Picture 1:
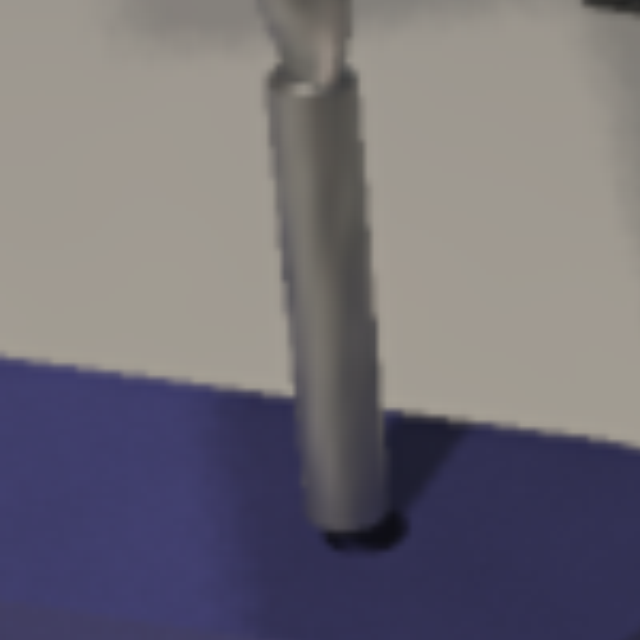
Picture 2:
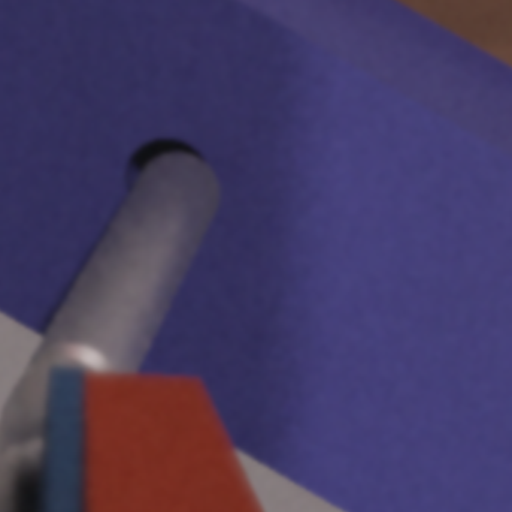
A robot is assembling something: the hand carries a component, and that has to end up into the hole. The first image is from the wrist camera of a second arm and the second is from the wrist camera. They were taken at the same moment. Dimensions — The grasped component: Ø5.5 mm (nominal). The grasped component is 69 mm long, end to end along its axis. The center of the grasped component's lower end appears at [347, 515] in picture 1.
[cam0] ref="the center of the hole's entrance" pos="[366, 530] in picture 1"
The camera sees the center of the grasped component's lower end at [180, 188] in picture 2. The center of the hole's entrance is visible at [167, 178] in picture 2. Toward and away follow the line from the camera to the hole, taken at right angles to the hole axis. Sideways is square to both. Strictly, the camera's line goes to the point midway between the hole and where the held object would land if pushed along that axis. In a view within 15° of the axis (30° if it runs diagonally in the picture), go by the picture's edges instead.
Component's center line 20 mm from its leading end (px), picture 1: [325, 241]
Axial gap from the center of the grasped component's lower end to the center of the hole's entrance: 1.2 mm
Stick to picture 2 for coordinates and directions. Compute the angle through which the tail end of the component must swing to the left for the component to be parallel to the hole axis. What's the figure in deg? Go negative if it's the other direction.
-1
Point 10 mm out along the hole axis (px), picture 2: [141, 232]
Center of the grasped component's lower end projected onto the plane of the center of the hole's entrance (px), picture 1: [349, 530]
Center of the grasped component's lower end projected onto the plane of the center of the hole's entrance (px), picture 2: [183, 182]
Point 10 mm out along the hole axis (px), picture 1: [350, 400]
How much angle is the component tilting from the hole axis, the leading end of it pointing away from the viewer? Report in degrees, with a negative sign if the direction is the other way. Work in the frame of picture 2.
-2
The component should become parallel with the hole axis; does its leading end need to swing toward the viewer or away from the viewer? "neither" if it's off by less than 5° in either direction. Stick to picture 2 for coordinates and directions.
neither
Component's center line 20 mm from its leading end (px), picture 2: [114, 310]
